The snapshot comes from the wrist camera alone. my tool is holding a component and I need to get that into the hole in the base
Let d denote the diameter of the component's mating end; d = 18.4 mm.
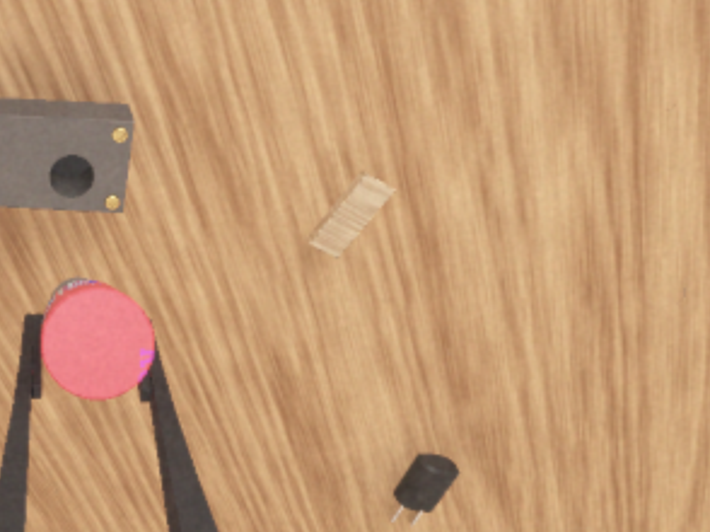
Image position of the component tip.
(77, 305)
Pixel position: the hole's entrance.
(71, 176)
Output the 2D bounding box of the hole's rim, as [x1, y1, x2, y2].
[49, 154, 94, 197]
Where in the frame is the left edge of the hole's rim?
(49, 178)
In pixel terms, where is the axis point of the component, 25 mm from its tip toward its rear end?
(81, 313)
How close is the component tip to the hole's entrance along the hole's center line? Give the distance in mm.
Can't tell exactly from this far: about 68 to 98 mm. A closer look would help.
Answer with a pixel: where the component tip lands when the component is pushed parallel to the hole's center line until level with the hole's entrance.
(72, 201)
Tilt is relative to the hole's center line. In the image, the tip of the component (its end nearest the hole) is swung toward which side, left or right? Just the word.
left
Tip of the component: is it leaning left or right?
Left.
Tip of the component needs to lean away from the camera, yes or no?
No
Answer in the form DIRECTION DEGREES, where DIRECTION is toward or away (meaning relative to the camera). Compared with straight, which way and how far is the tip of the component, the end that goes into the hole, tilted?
away 25.9
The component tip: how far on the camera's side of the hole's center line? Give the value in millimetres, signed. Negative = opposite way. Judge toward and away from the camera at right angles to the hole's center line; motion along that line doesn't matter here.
-11.4
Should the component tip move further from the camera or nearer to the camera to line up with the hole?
nearer
